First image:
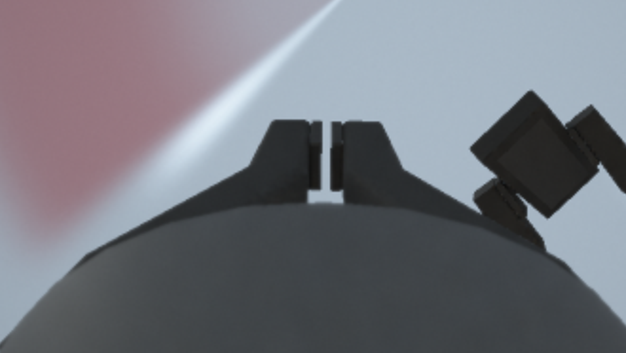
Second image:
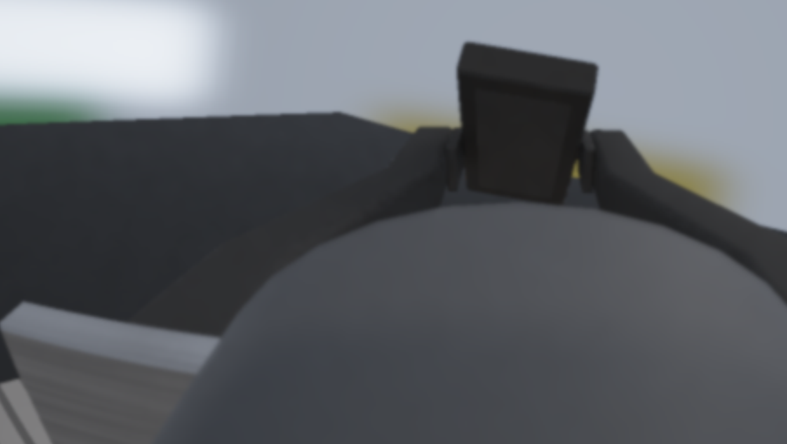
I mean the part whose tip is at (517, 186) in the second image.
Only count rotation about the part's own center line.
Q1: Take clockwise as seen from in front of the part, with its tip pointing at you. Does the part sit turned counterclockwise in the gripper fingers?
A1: Yes
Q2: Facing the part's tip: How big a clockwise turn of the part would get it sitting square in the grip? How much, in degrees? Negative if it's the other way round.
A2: 9.0
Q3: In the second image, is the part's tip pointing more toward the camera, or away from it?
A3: Away
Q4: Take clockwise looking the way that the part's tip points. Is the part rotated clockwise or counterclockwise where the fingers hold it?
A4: Clockwise
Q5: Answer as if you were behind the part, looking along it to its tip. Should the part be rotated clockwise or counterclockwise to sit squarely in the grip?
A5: Counterclockwise
